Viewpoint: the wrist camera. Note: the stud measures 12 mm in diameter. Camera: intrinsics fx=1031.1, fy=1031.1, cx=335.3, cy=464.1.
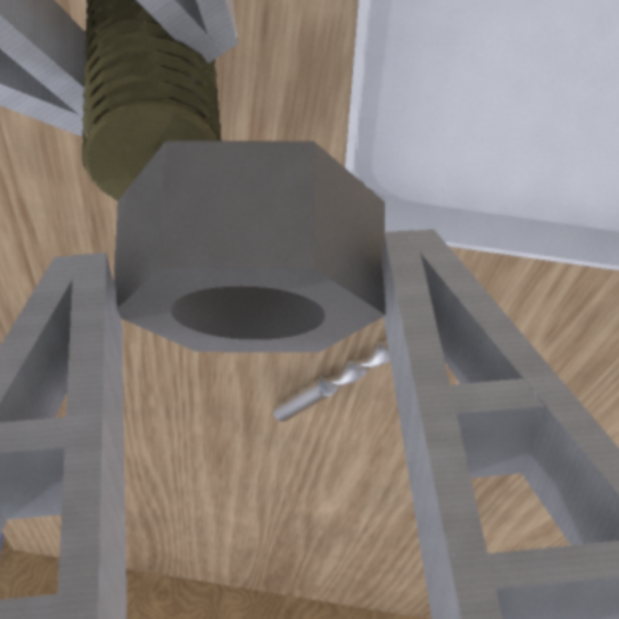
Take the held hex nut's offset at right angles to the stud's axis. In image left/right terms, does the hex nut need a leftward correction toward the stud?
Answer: Yes
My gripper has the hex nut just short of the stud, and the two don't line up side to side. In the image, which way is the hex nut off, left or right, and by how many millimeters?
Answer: Right, 8.0 mm
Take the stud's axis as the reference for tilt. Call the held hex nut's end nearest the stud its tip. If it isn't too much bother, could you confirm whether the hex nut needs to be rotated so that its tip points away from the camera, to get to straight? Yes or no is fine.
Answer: Yes
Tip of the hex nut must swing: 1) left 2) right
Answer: 1
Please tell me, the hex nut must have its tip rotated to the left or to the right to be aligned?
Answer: To the left.
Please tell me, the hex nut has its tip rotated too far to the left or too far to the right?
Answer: Too far to the right.
